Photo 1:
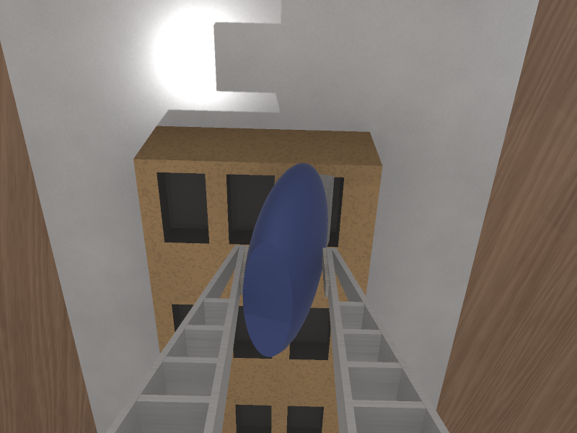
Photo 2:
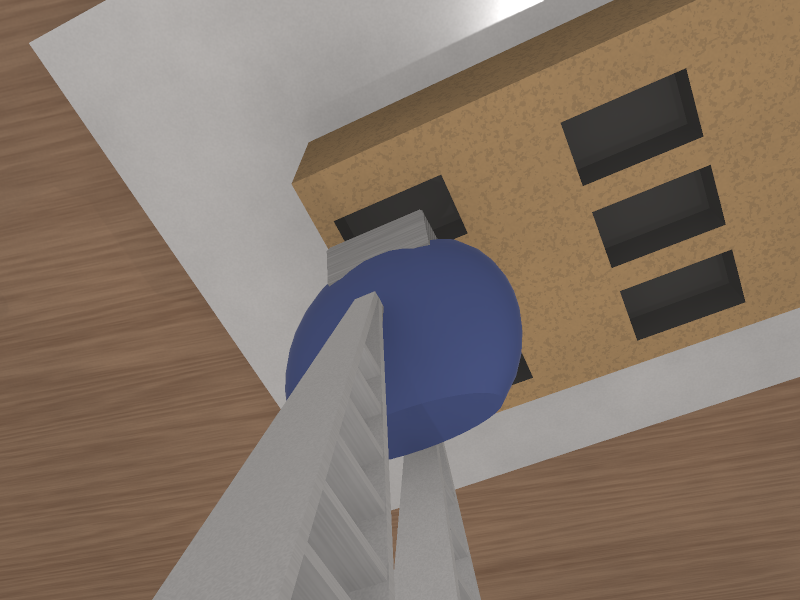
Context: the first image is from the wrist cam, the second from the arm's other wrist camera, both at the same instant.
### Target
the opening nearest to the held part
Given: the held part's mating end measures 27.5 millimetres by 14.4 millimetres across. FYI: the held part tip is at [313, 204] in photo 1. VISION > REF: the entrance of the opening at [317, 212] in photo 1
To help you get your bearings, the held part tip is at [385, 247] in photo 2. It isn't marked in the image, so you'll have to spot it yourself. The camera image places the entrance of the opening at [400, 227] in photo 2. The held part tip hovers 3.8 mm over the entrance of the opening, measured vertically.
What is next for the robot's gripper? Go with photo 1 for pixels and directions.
Swing the held part's back end 14.2 deg to the right, pivoting on its tip. Move the held part 5.8 mm further from the camera. Then slide it straight in.
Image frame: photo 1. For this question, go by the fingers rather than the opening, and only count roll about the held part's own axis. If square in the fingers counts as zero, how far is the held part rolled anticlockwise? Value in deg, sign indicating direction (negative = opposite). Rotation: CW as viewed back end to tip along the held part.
0.0
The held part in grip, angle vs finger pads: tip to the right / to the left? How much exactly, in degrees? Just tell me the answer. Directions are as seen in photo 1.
Right, 14.3 deg
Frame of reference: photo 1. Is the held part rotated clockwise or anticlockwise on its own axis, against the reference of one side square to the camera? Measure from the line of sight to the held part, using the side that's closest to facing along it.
Anticlockwise
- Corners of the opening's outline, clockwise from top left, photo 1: [295, 176], [344, 177], [338, 247], [293, 245]
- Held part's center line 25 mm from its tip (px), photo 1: [297, 238]
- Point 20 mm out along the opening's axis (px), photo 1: [320, 240]
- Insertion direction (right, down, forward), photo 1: [0.01, -0.50, 0.87]
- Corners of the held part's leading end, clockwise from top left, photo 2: [329, 248], [419, 209], [439, 246], [353, 282]
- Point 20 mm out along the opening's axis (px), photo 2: [400, 260]
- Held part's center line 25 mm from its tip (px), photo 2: [393, 311]
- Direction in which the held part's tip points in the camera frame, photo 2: [-0.10, -0.67, 0.73]
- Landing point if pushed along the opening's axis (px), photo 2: [385, 241]
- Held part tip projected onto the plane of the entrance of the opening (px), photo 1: [313, 200]
